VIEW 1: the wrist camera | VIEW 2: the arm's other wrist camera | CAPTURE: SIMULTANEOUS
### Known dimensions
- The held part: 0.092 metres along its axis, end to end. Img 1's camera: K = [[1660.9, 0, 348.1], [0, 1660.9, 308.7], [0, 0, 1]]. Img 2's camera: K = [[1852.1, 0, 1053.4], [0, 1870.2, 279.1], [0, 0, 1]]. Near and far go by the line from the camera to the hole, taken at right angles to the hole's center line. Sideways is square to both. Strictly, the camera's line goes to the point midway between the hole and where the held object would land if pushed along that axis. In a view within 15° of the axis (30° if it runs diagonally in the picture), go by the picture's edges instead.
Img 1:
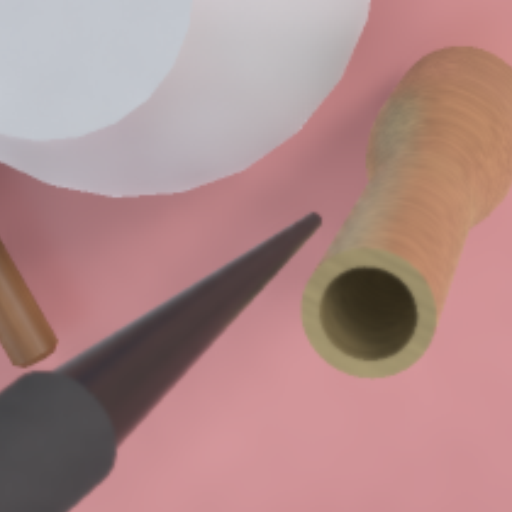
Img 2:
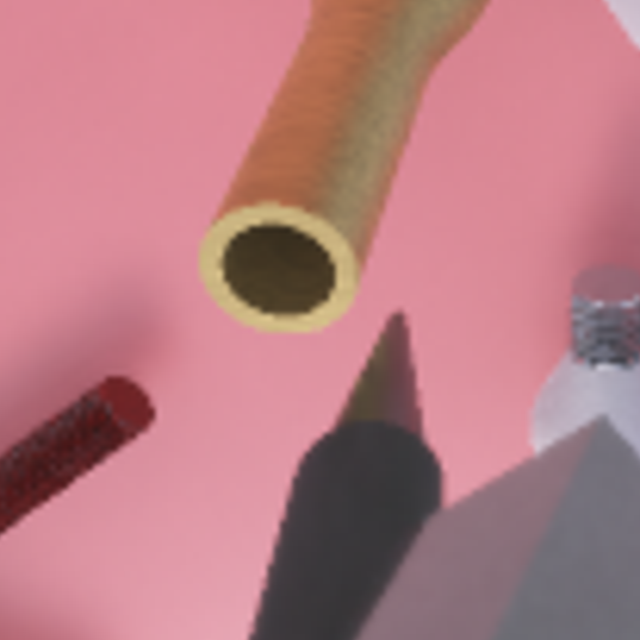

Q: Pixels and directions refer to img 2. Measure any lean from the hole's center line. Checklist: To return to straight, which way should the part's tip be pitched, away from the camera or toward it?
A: The tip should be pitched 18.6° toward the camera.
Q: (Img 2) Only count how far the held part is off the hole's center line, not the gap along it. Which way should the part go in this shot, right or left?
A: It should go left.
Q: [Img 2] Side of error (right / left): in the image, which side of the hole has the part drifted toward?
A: Right
